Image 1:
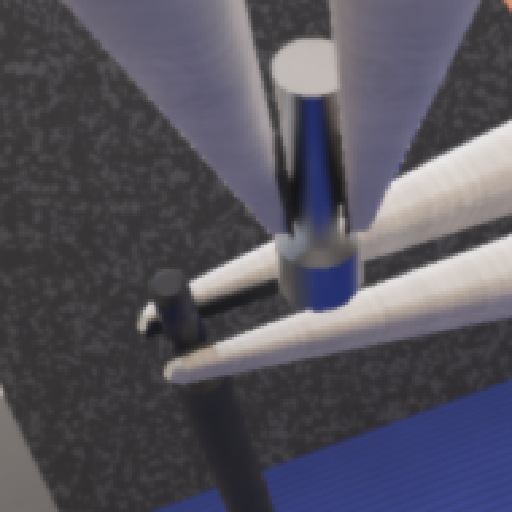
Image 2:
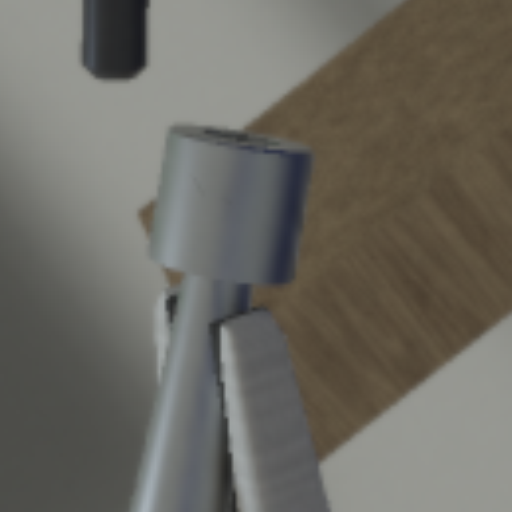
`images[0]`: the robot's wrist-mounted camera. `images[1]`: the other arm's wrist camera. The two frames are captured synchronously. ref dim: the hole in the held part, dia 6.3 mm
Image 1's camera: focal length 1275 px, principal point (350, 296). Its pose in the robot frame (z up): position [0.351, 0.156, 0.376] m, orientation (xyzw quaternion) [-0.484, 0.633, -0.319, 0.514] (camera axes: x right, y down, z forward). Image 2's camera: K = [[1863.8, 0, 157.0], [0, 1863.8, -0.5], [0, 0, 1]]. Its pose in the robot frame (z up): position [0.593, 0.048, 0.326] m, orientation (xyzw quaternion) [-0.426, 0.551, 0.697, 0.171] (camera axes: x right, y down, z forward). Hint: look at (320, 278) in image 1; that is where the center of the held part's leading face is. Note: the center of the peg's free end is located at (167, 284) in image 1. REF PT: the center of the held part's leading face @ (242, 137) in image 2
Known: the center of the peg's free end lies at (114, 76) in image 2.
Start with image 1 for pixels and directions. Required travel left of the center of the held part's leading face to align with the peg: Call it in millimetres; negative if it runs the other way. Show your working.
Leading end at (320, 278), peg at (167, 284)
Gap along the axis ≈ 1.2 mm
Pushed straight on, it lands at (320, 282)
Its miss has a component of 149.0 px right
Scale that way ≈ 7.13 px/mm
Offset = 149.0 / 7.13 = 20.9 mm
Answer: 20.9
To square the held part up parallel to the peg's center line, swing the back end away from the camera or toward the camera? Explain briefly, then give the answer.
Leading end at (320, 278)
30 mm back along its center line: (314, 132)
If it were straight, that would be at (307, 168)
The difference has a component of 36.1 px away from the camera
At about 7.21 px/mm, that's 36.1 / 7.21 = 5.0 mm
Its back end leans asin(5.0 / 30) = 10° that way, so its leading end points toward the camera
Answer: toward
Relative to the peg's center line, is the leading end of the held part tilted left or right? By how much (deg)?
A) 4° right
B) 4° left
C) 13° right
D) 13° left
B
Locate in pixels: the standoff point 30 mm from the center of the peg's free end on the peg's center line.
(127, 176)
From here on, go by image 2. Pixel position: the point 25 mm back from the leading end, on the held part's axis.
(190, 449)
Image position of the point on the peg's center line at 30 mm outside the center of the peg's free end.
(109, 402)
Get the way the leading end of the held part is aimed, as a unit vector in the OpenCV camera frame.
[0.16, -0.99, -0.03]
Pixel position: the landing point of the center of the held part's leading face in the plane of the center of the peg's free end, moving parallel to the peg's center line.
(242, 123)
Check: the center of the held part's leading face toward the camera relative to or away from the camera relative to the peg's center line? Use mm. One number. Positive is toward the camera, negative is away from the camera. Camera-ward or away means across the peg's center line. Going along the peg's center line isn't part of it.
18.7
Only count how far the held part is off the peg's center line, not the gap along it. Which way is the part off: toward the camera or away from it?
Toward the camera, 18.7 mm.
